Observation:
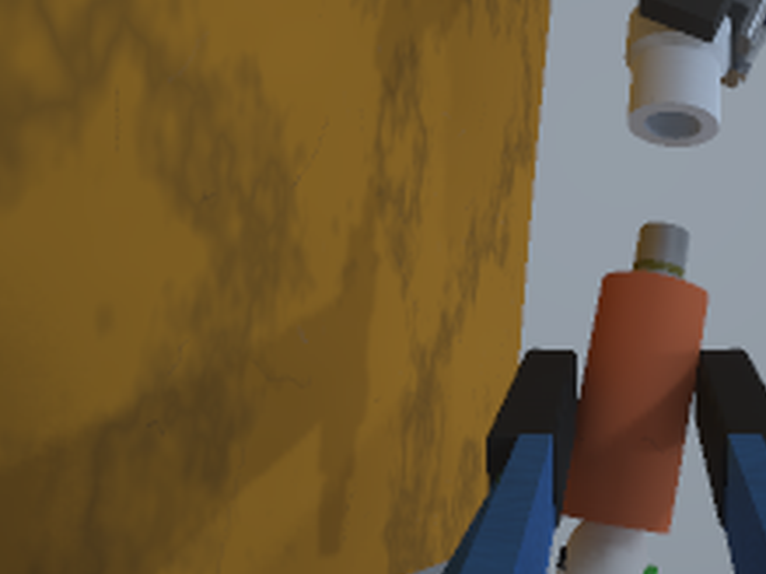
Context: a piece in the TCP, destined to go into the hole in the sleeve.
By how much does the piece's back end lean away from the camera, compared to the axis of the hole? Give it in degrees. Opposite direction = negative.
2

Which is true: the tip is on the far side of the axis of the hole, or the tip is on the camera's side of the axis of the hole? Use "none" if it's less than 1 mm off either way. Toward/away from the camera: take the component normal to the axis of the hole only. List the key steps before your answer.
Tip at (665, 231), hole at (673, 125)
Gap along the axis ≈ 17.8 mm
Pushed straight in, it lands at (671, 142)
Its miss has a component of 17.0 px away from the camera
Scale that way ≈ 2.57 px/mm
Offset = 17.0 / 2.57 = 6.6 mm
Final answer: far side
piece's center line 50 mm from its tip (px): (614, 512)
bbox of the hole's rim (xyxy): [644, 111, 702, 139]
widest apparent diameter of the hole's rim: 57 px
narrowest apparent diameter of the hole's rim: 28 px
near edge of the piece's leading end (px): (665, 222)
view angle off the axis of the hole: 61 degrees
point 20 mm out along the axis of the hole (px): (666, 229)
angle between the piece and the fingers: 64 degrees
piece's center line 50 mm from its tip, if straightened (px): (644, 516)
